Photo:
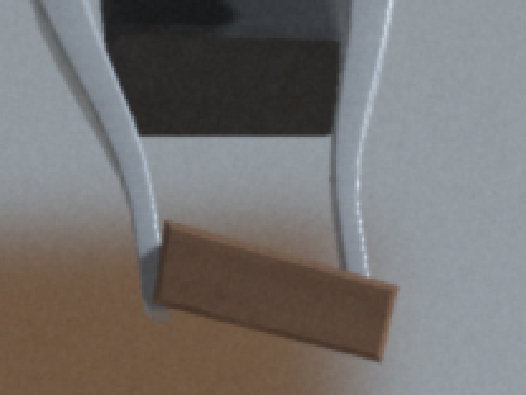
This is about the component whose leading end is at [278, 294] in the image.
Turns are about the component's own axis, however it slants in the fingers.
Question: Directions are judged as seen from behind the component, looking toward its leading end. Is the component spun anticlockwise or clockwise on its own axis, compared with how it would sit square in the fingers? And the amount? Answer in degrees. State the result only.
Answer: anticlockwise, 17°
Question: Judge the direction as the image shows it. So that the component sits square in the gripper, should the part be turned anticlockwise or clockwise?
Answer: anticlockwise
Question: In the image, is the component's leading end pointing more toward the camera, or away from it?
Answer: toward
